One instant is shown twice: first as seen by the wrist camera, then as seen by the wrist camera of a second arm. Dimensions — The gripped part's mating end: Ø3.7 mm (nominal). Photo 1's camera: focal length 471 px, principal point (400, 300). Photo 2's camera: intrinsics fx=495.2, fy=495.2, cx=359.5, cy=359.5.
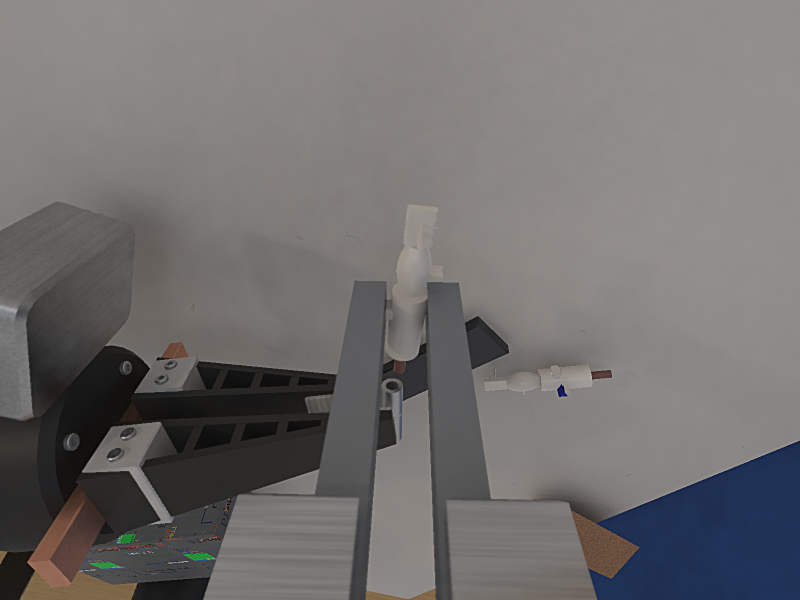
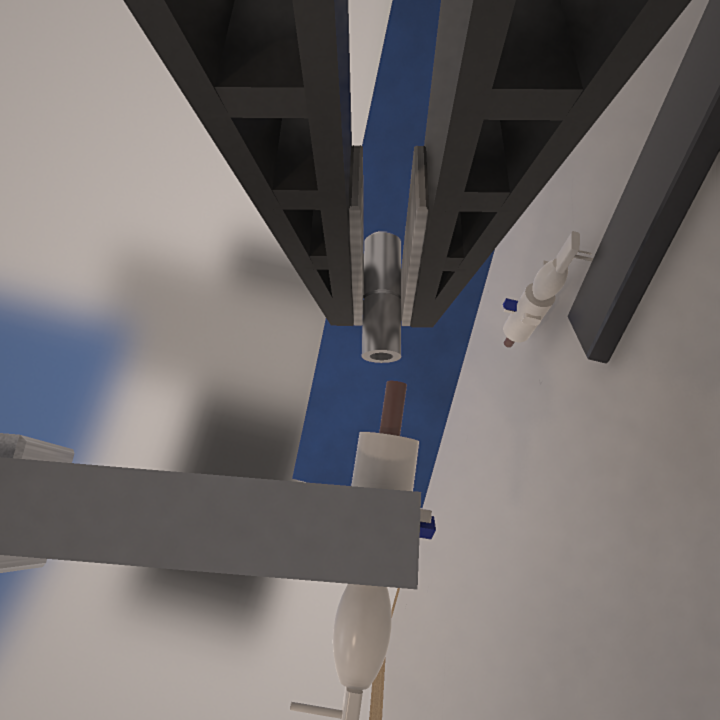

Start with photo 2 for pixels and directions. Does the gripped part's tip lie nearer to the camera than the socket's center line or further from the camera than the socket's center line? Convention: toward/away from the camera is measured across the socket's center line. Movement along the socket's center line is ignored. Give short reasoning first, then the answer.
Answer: Photo 2: tip at (396, 382), socket at (381, 356)
Photo 1: tip at (399, 369), socket at (392, 385)
Let g be the gap along the axis, d the offset away from photo 2's camera, and s the offset to the right in photo 2
s ≈ 2.8 mm
In photo 2 it looks 4.7 mm out along the axis: 0.95 g + 0.32 d - 0.01 s = 4.7
In photo 1 it looks 2.3 mm across the axis (right is positive): 1.0 d - 0.04 s = 2.3
Solving: g = 4.2 mm, d = 2.4 mm
Answer: further
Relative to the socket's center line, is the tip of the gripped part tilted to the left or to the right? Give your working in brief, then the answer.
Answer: Tip at (396, 382)
50 mm back along its center line: (353, 691)
If it were straight, that would be at (396, 707)
The difference has a component of 44.2 px to the left
At about 6.55 px/mm, that's 44.2 / 6.55 = 6.7 mm
Its tail end leans asin(6.7 / 50) = 8° that way, so its tip points to the right
Answer: right
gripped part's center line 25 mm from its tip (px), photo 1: (407, 312)
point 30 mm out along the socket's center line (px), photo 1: (391, 308)
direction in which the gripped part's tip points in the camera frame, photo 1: [-0.10, 0.77, 0.63]
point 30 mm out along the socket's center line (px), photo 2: (379, 534)
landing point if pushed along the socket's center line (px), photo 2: (396, 360)
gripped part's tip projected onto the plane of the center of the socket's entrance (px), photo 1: (399, 379)
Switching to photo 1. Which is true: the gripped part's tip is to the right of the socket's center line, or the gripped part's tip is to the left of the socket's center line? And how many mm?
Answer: 2.3 mm right
